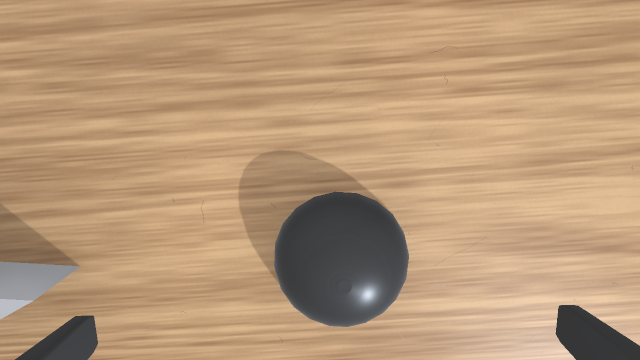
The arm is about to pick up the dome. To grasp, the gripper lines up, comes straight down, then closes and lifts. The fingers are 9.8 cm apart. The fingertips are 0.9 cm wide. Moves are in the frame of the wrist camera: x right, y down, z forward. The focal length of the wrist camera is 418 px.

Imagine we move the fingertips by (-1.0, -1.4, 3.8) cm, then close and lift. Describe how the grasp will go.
It slips out as the fingers close.
